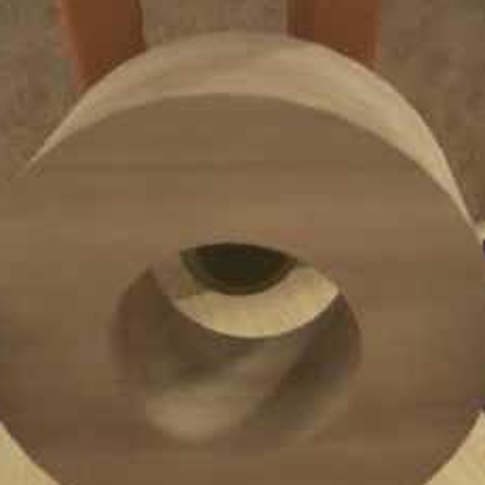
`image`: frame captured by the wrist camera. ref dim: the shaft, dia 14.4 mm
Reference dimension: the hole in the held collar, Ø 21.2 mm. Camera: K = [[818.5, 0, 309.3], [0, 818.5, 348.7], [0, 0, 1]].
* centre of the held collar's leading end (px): (249, 251)
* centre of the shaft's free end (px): (243, 242)
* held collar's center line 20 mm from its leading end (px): (236, 355)
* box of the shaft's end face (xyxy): [195, 196, 289, 286]
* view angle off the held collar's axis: 26°
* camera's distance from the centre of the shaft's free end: 9.1 cm
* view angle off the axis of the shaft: 20°
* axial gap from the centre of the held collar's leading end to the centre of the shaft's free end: 0.0044 m
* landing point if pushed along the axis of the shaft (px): (244, 237)
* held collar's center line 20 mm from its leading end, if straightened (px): (277, 332)
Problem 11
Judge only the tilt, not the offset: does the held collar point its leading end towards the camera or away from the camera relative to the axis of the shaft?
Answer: towards
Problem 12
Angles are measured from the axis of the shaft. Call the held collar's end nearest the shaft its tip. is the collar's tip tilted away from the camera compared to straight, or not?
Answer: no
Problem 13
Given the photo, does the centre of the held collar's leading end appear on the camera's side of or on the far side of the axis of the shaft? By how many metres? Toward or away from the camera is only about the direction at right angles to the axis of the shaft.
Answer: camera's side, 0.0005 m
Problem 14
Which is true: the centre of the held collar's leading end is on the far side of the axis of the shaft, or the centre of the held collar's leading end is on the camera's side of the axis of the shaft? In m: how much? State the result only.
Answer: camera's side, 0.0005 m
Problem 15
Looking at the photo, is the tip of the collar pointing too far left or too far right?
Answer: It's pointing too far right.
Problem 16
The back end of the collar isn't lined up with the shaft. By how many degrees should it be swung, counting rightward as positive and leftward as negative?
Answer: +11°
